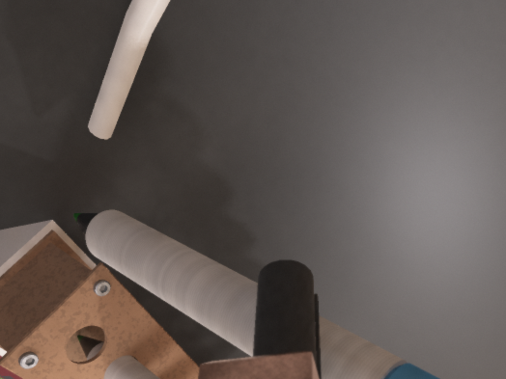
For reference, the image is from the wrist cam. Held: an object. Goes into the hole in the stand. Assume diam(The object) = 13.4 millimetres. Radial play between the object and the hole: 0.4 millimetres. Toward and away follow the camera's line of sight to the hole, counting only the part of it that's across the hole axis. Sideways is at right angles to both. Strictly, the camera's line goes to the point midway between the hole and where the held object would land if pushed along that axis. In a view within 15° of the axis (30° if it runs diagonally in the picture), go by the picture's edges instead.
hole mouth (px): [87, 345]
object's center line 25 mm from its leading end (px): [126, 244]
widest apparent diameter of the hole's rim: 45 px
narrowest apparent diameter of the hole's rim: 33 px
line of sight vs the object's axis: 31°
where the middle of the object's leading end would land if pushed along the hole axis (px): [73, 214]
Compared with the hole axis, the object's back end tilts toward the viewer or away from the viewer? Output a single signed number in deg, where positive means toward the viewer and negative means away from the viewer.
2
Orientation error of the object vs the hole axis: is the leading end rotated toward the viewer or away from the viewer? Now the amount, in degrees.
away, 2°
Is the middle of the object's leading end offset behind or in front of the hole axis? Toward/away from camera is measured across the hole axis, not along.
in front
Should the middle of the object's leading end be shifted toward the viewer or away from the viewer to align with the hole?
away
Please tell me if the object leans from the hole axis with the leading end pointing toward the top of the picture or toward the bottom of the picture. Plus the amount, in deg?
down, 1°
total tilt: 2°
